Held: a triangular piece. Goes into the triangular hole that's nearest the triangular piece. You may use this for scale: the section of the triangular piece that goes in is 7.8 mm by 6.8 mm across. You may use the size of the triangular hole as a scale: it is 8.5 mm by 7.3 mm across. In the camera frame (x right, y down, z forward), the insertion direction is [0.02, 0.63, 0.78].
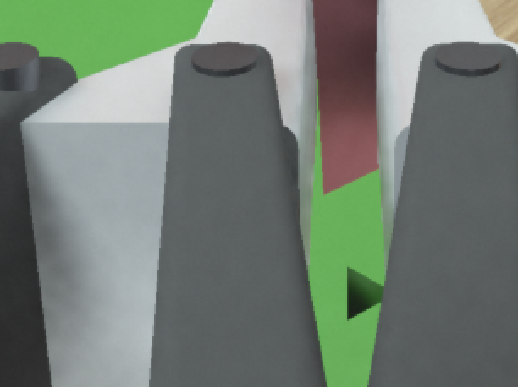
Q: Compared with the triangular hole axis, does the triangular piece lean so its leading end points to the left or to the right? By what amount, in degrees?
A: right, 1°
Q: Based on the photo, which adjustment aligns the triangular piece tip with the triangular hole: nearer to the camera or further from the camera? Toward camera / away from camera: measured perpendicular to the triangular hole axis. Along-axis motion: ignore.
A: further
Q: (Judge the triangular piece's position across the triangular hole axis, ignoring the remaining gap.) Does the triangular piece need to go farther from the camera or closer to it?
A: Farther from the camera, by 3.1 mm.
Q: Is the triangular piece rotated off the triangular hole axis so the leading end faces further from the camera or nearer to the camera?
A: nearer
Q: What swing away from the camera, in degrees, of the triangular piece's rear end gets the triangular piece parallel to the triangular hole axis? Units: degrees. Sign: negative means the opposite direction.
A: -10
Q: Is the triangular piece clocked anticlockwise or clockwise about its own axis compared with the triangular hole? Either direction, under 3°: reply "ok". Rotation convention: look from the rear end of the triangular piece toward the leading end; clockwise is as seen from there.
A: ok
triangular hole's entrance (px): [363, 293]
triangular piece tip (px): [343, 170]
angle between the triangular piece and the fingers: 69°
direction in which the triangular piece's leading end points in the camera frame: [0.03, 0.76, 0.65]
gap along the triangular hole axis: 44.2 mm
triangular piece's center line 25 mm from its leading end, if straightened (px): [342, 48]
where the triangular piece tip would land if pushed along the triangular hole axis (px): [344, 313]
